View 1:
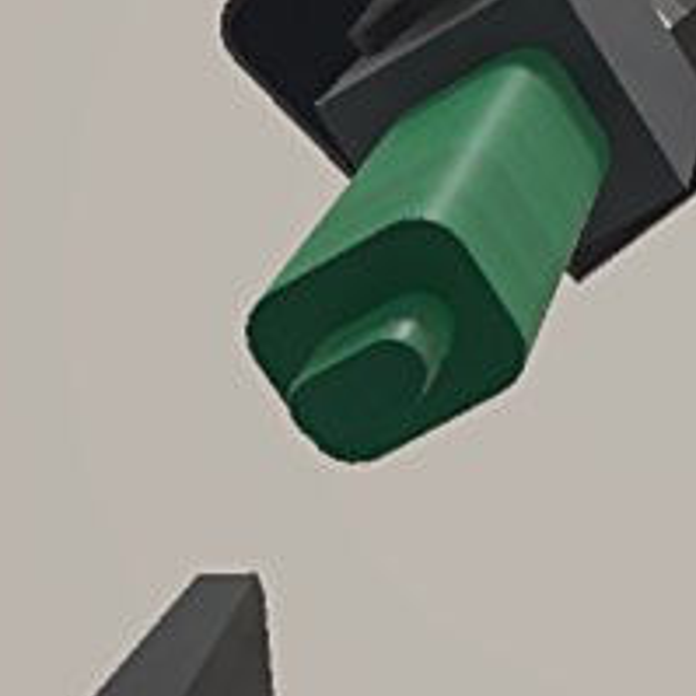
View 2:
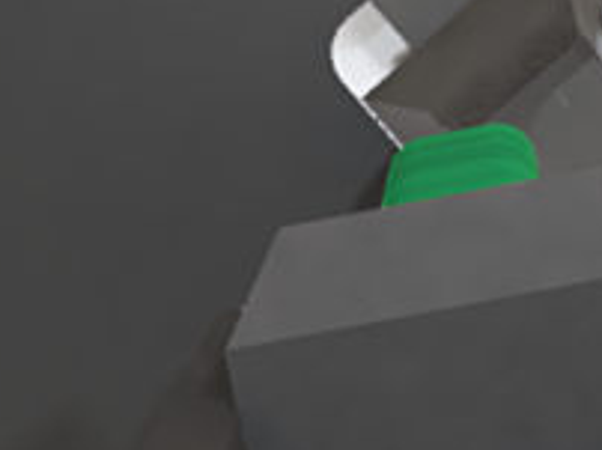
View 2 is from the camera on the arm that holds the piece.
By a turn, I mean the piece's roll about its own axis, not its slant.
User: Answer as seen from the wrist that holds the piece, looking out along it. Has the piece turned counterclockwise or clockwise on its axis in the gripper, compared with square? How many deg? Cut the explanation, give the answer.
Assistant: counterclockwise, 10.1°

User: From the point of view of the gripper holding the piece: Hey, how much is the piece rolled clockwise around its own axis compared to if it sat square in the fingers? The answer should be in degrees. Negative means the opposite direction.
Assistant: -10.1

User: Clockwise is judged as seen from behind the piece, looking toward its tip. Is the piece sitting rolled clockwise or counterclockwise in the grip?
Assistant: counterclockwise
